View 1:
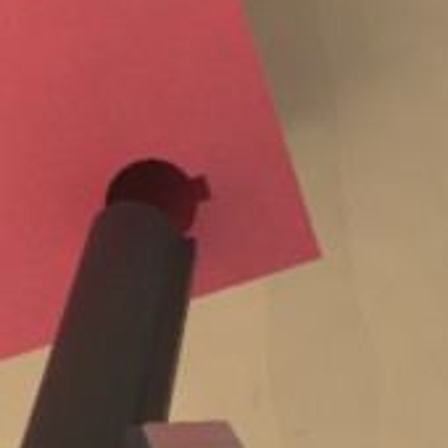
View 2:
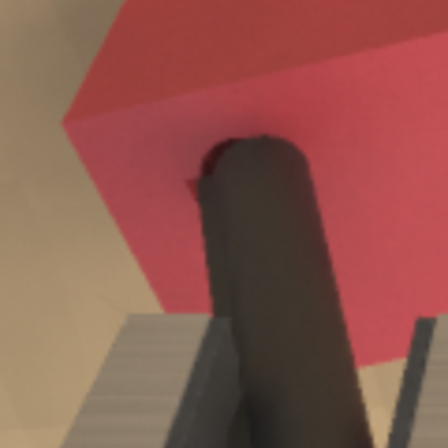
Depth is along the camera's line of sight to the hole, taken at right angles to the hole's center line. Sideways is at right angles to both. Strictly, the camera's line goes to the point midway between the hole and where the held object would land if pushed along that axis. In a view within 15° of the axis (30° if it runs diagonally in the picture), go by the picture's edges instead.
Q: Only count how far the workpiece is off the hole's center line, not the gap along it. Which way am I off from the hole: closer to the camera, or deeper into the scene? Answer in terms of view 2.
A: Closer to the camera.

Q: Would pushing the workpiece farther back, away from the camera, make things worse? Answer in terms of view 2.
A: No

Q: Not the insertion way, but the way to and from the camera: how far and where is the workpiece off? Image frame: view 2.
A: 3 mm too close to the camera

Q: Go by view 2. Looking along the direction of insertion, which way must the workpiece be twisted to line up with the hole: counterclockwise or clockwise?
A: counterclockwise

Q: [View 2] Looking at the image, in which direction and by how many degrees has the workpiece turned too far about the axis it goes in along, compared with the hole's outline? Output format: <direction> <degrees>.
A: clockwise 16

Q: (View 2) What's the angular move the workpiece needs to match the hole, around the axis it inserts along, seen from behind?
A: 16 degrees counterclockwise

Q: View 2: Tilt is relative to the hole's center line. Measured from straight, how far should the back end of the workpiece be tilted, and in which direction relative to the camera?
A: 15°, away from the camera

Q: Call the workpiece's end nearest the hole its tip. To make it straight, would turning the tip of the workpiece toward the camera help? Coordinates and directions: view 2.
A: Yes

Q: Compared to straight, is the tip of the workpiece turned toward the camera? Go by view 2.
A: No

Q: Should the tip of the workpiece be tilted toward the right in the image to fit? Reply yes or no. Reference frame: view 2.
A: yes

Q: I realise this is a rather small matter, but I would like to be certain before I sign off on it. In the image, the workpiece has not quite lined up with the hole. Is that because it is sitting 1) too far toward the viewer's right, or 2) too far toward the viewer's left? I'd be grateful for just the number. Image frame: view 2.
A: 1
